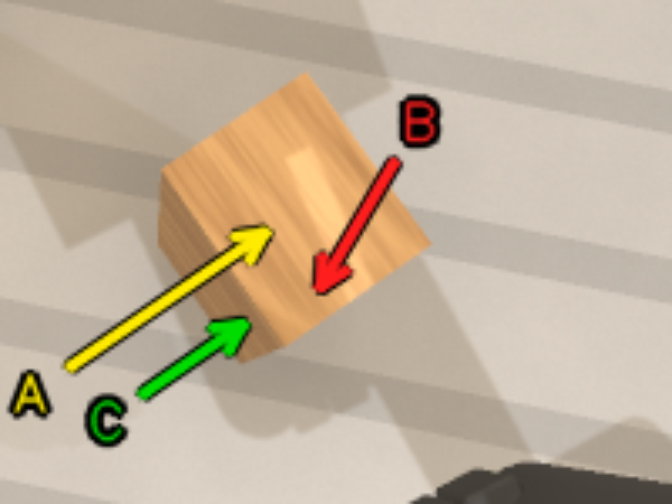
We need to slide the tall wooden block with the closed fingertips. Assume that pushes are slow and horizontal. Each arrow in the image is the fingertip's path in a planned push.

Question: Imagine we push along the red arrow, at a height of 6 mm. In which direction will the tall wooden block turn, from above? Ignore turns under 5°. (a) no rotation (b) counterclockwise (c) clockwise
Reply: c
